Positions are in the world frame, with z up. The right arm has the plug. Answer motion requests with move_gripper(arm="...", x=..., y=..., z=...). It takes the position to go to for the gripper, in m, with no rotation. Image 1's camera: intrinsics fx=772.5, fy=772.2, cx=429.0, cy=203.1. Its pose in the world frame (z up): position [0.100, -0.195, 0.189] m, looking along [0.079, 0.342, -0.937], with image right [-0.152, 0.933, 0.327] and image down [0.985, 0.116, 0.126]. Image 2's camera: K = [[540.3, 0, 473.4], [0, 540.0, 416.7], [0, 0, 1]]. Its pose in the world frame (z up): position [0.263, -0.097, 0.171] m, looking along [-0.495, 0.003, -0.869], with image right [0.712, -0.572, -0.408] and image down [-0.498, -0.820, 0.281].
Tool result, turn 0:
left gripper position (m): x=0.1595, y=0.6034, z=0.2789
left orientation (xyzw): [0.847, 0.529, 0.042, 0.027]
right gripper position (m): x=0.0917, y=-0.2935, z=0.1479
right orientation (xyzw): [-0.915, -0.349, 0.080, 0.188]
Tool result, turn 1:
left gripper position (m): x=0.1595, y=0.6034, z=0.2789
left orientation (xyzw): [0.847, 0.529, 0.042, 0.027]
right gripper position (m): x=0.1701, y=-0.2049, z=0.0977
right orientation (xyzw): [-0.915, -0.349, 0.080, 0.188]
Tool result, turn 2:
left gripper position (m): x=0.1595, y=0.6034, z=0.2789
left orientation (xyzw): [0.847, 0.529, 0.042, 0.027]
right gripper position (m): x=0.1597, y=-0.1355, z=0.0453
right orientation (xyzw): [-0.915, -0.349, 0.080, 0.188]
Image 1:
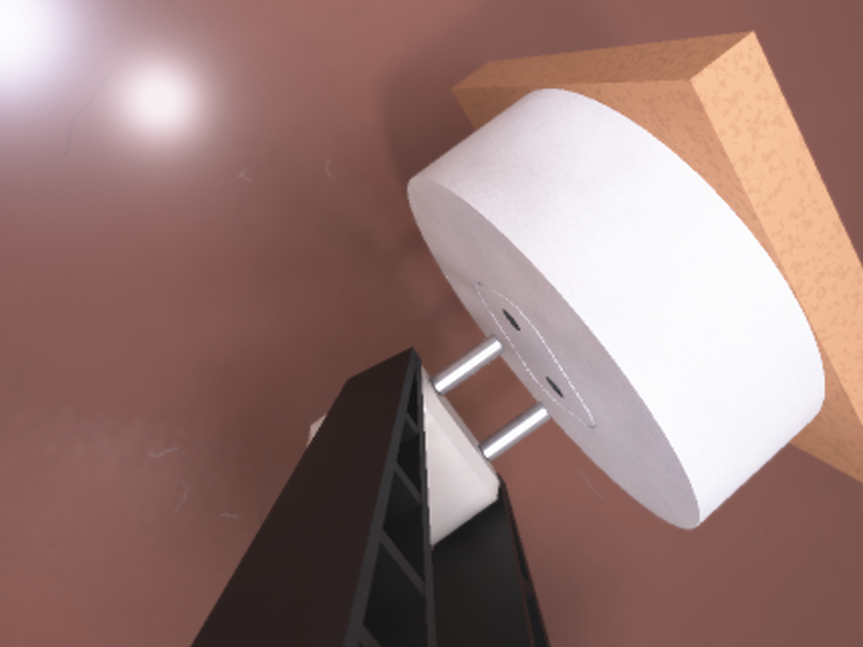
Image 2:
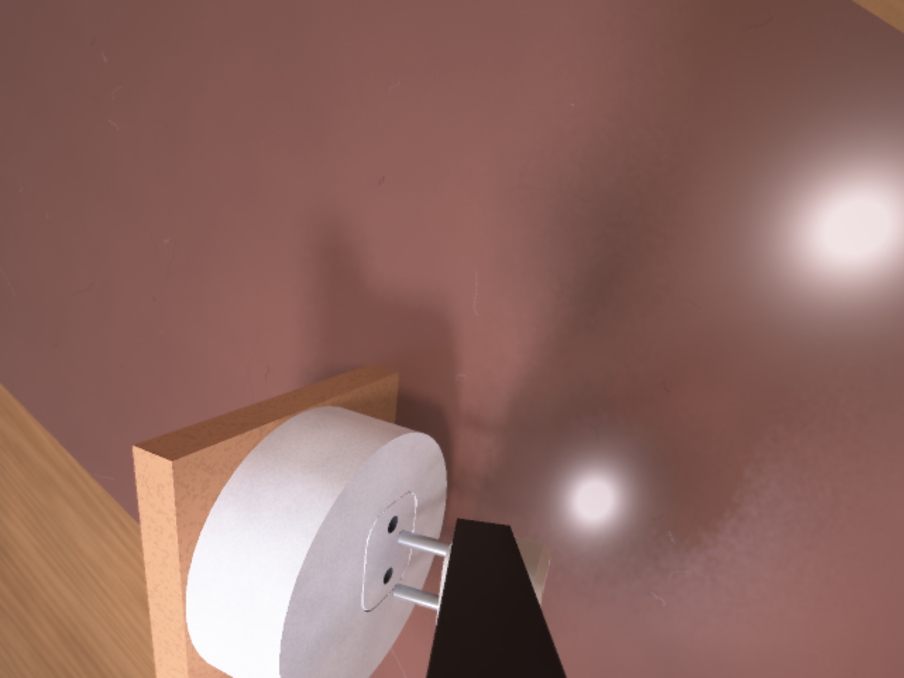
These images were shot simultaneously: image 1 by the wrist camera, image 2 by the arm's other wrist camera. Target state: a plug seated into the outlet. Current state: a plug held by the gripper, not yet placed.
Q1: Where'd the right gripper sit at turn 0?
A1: x=0.0917, y=-0.2935, z=0.1479

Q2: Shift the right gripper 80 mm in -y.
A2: move_gripper(arm="right", x=0.1597, y=-0.2155, z=0.0453)
